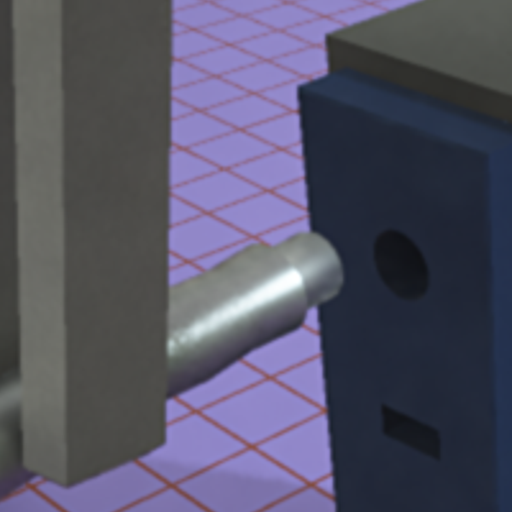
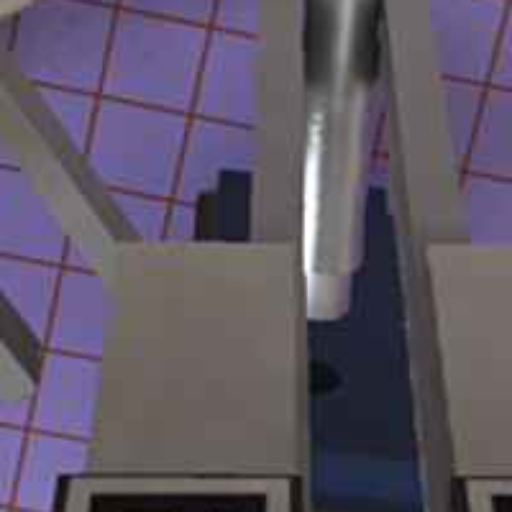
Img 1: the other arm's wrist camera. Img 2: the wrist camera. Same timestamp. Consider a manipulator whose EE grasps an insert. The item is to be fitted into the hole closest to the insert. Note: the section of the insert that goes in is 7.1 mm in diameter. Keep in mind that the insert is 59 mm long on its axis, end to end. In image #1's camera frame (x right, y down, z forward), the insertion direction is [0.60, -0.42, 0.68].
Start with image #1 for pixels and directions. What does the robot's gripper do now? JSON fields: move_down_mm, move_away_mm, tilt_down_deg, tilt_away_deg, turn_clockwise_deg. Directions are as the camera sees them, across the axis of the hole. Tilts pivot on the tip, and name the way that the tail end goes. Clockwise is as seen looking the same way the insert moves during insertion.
{"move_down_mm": 3.9, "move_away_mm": 3.5, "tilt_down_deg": -2, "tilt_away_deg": 3, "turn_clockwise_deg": 0}
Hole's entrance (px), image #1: (400, 265)
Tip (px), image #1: (317, 263)
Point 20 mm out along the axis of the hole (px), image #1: (257, 338)
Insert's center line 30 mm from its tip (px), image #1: (77, 393)
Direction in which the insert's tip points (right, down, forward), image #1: [0.55, -0.44, 0.71]
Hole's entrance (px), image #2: (308, 376)
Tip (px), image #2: (318, 307)
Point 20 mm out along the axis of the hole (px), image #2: (330, 226)
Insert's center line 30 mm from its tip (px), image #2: (338, 66)
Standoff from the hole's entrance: 12.0 mm
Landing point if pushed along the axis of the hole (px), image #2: (305, 397)
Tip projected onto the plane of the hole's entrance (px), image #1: (401, 222)
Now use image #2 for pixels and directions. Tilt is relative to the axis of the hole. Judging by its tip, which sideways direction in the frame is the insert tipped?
Right
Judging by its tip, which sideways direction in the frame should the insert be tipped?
Left
